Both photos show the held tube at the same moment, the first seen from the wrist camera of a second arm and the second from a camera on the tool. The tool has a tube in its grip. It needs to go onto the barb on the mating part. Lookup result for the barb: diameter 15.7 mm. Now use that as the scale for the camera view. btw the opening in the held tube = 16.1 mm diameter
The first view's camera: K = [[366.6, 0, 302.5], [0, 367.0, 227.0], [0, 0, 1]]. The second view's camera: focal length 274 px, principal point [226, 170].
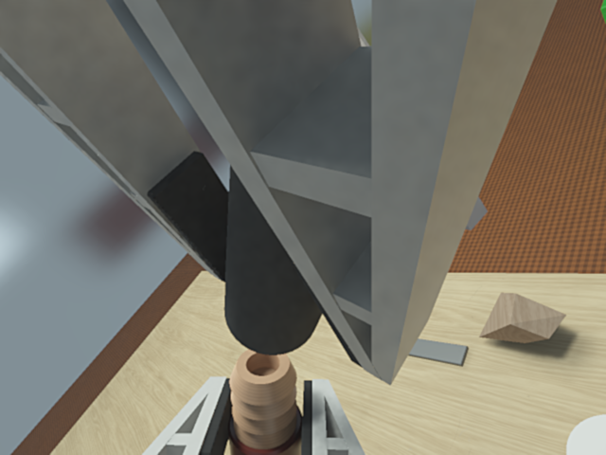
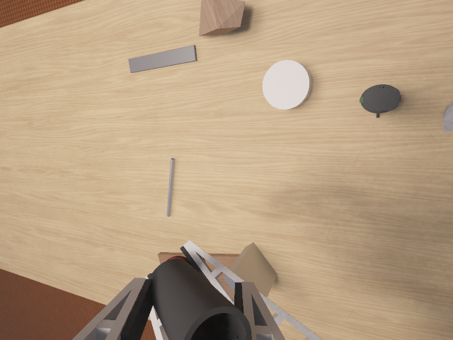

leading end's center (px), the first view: [272, 309]
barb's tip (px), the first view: [263, 363]
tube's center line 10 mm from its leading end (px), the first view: [278, 284]
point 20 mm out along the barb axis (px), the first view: [259, 288]
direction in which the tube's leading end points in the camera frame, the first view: [-0.18, 0.64, 0.75]
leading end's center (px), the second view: [172, 283]
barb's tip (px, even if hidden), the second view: [171, 278]
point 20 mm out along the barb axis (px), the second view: [161, 284]
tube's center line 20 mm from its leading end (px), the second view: [187, 304]
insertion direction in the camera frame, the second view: [-0.01, 0.27, 0.96]
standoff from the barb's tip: 16.7 mm
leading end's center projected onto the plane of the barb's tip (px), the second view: [179, 278]
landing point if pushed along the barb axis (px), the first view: [274, 371]
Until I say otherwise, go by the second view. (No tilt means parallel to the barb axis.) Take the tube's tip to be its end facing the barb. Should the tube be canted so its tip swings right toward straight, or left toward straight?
Right
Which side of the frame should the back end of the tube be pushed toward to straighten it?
Left
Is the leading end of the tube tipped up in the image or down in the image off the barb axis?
up
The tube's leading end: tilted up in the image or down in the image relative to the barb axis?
up
